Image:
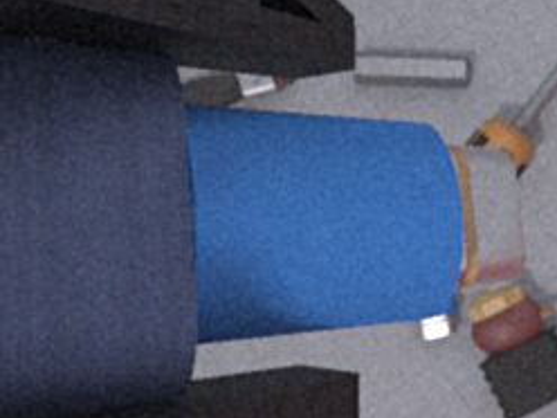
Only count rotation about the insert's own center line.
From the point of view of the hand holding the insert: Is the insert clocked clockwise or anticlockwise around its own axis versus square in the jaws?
anticlockwise
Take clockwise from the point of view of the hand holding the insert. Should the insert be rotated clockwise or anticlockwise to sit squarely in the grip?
clockwise
